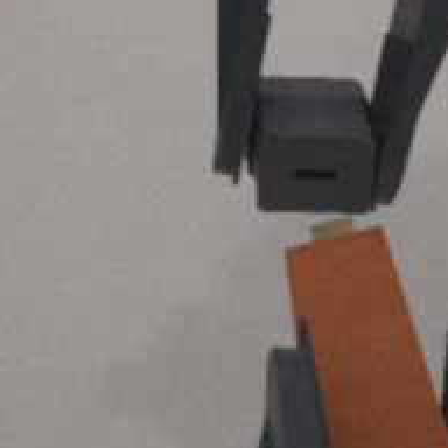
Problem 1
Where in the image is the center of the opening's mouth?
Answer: (315, 175)
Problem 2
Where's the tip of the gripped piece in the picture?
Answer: (331, 224)
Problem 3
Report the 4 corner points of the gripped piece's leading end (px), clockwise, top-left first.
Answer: (309, 225), (351, 214), (353, 223), (312, 234)
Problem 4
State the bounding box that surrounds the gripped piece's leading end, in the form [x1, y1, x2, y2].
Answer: [309, 214, 353, 234]
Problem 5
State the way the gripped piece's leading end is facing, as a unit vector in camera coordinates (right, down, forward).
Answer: [0.02, -0.34, 0.94]
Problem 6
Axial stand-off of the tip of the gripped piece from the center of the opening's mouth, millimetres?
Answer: 15.4 mm
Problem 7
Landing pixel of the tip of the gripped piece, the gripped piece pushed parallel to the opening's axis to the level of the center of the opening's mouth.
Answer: (322, 185)
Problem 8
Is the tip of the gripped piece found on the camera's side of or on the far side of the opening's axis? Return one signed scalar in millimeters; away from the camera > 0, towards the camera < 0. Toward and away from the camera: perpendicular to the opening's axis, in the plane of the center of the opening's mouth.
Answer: 2.3
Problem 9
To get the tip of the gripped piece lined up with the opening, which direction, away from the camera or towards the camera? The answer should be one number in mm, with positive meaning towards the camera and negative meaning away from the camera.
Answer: 2.3
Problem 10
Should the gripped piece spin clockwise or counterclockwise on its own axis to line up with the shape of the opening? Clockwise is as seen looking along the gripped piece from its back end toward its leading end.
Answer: Clockwise
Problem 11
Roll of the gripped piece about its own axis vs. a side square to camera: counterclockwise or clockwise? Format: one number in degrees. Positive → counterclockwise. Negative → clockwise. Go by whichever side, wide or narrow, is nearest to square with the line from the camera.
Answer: 3
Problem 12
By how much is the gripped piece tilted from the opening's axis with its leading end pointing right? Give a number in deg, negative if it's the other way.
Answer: 0
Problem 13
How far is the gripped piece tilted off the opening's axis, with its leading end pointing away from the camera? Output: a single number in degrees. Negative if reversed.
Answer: 0
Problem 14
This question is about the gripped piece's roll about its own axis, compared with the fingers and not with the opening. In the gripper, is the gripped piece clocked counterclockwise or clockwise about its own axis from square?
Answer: Counterclockwise
